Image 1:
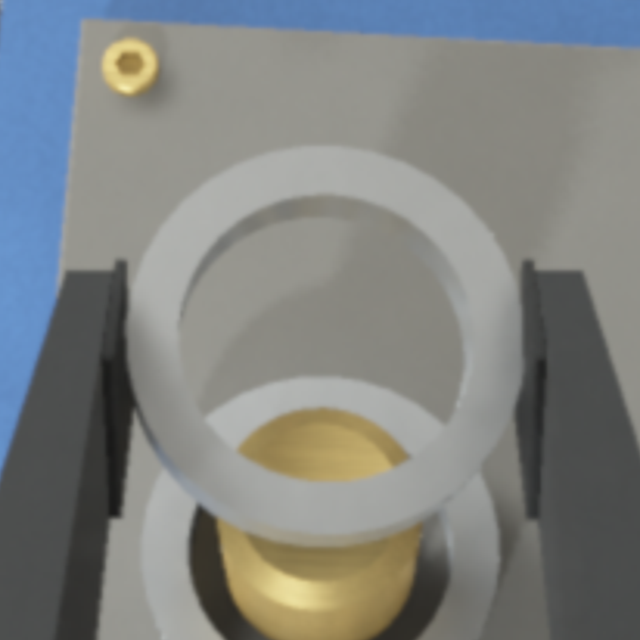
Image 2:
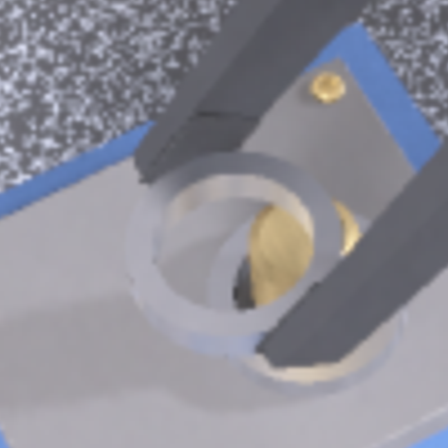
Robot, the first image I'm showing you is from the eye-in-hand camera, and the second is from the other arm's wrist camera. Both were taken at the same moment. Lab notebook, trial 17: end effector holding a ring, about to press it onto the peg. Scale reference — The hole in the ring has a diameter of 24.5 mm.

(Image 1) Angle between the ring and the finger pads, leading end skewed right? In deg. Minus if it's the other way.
-4
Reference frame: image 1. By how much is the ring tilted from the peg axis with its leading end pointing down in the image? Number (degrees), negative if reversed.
-2
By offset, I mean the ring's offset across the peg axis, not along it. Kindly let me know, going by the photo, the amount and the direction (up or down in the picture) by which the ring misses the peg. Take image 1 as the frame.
Up, 12.1 mm
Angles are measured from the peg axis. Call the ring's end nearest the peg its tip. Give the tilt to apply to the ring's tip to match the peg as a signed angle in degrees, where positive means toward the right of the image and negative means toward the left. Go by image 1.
+4°
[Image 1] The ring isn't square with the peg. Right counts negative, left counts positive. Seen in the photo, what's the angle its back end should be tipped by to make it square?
4°
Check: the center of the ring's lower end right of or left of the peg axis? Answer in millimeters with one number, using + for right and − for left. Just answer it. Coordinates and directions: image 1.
0.1
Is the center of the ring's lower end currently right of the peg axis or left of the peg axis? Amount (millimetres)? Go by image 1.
0.1 mm right
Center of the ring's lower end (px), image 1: (321, 355)
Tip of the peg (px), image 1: (319, 502)
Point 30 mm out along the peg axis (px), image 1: (319, 414)
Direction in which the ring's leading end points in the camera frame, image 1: [-0.06, 0.24, 0.97]
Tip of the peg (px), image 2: (303, 236)
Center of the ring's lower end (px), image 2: (236, 263)
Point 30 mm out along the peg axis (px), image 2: (297, 141)
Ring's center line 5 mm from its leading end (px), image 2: (234, 246)
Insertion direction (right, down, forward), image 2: [0.00, 0.44, 0.90]
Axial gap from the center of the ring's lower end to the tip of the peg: 3.3 mm
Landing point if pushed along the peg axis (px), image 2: (237, 273)
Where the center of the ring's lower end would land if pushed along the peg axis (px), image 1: (321, 365)
